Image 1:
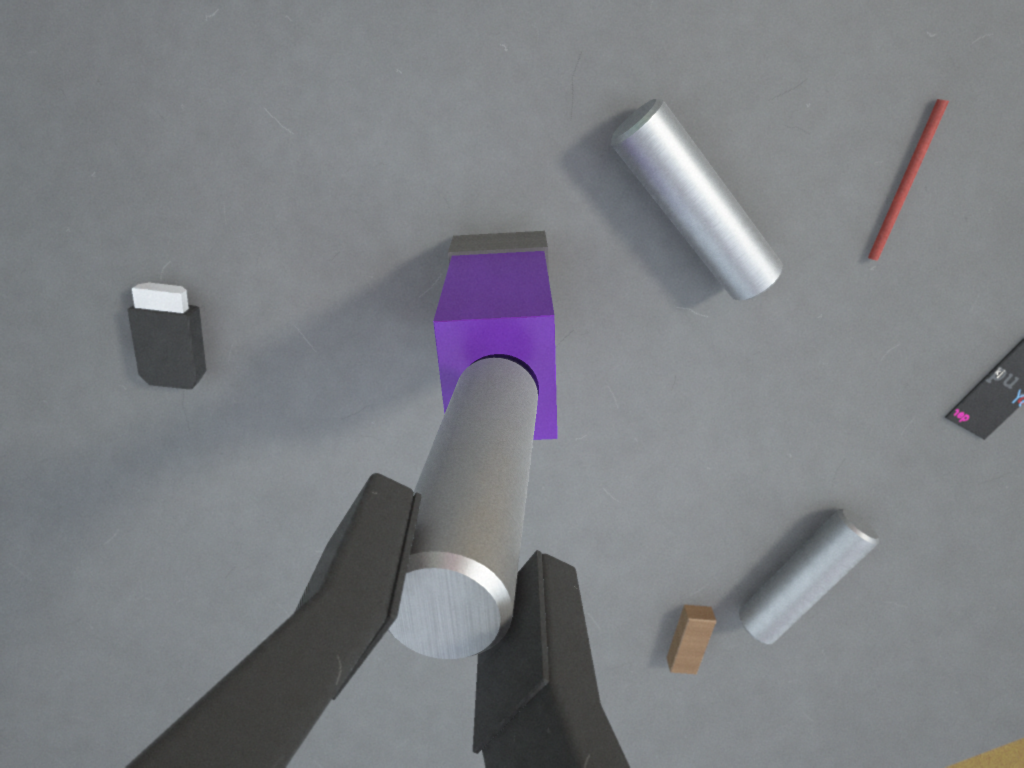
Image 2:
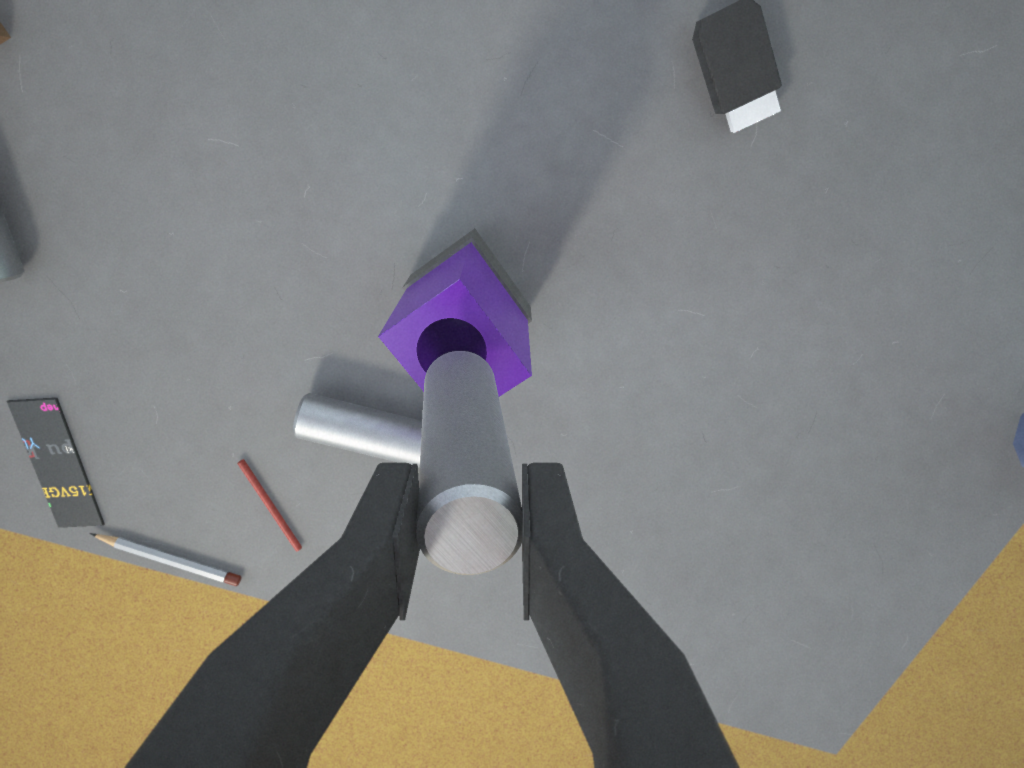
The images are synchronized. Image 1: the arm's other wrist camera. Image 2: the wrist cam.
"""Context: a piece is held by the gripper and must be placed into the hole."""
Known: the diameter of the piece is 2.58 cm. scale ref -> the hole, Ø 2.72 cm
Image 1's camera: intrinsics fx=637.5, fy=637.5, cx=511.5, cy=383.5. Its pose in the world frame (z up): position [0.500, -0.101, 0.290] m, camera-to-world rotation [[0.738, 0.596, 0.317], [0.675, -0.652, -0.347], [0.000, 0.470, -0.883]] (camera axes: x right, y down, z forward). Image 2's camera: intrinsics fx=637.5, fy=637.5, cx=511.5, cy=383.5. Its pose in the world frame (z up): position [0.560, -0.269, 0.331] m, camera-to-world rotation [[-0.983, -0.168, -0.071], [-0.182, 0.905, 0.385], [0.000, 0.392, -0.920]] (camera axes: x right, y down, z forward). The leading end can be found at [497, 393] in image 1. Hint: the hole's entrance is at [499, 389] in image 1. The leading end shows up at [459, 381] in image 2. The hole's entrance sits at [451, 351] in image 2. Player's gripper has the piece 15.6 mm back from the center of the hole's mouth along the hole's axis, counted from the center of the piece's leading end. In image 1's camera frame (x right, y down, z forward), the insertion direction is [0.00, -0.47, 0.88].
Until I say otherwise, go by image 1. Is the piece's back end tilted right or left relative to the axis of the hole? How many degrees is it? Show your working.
Leading end at [497, 393]
50 mm back along its center line: [474, 482]
If it were straight, that would be at [493, 491]
The difference has a component of 18.7 px left
At about 4.1 px/mm, that's 18.7 / 4.1 = 4.6 mm
Its back end leans asin(4.6 / 50) = 5° that way, so its leading end points right
Final answer: left, 5 degrees
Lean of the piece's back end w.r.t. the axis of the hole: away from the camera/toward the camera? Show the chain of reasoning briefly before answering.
If it were straight, the piece would be seen about 29° from end-on
It's seen about 26° from end-on
Its back end leans 29 - 26 = 3° toward the camera, so its leading end points away from the camera
Final answer: toward
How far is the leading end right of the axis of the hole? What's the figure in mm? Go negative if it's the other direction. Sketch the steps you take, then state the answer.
Leading end at [497, 393], hole at [499, 389]
Gap along the axis ≈ 15.6 mm
Pushed straight in, it lands at [498, 370]
Its miss has a component of 1.8 px left
Scale that way ≈ 2.96 px/mm
Offset = 1.8 / 2.96 = 0.6 mm
Final answer: -0.6
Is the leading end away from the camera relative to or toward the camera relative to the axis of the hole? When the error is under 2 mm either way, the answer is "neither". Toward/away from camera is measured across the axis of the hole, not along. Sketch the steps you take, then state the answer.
Image 1: leading end at [497, 393], hole at [499, 389]
Image 2: leading end at [459, 381], hole at [451, 351]
Let g be the gap along the axis, d the offset away from image 1's camera, and s the offset to the right in image 1
s ≈ -0.6 mm
In image 1 it looks 1.1 mm out along the axis: 0.48 g + 0.88 d = 1.1
In image 2 it looks 10.0 mm out along the axis: 0.36 g - 0.66 d + 0.66 s = 10.0
Solving: g = 15.6 mm, d = -7.3 mm
Final answer: toward
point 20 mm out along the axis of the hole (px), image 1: [498, 420]
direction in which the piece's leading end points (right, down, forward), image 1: [0.09, -0.42, 0.90]
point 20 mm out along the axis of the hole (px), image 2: [446, 371]
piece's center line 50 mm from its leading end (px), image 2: [464, 447]
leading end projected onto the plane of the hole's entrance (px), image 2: [462, 366]
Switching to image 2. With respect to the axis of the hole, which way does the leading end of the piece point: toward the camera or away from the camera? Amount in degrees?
away, 1 degree
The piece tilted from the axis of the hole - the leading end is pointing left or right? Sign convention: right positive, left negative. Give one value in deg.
-6
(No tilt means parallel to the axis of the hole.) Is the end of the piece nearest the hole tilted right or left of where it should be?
left
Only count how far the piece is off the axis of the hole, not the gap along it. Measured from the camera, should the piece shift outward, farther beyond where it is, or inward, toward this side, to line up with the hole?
Inward
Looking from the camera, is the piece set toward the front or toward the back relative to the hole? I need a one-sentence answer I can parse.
It is set toward the back.
